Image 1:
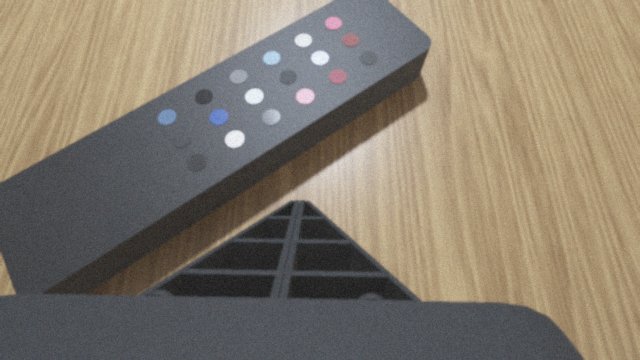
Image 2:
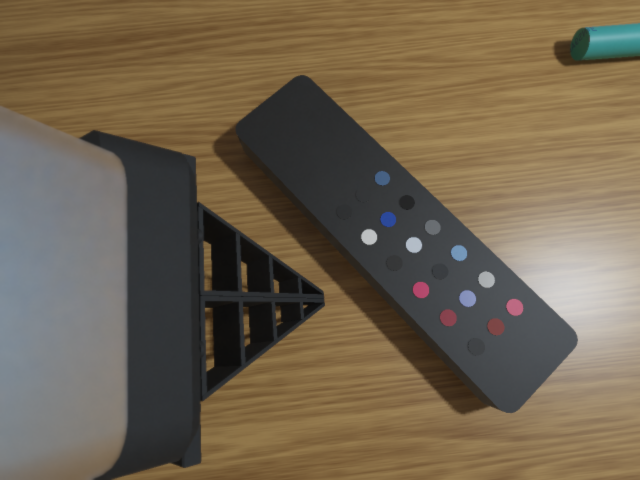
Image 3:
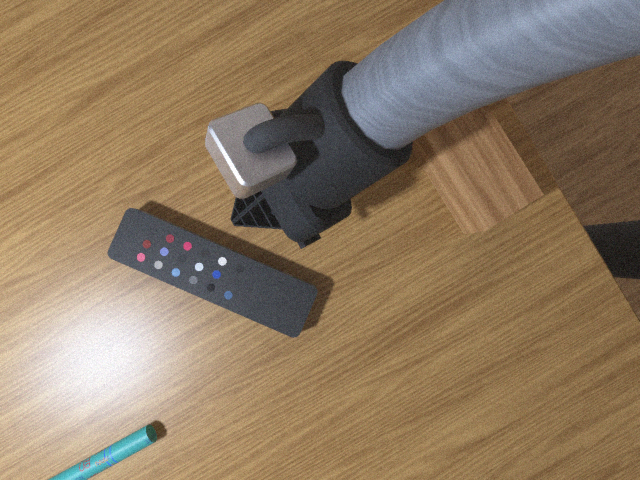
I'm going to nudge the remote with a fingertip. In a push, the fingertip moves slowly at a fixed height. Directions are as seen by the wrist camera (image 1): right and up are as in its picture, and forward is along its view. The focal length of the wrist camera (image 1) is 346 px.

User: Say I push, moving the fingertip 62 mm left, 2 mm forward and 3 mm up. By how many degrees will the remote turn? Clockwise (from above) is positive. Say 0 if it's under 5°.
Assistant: 11

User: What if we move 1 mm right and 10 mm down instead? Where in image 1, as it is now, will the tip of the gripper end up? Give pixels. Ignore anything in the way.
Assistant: (303, 241)
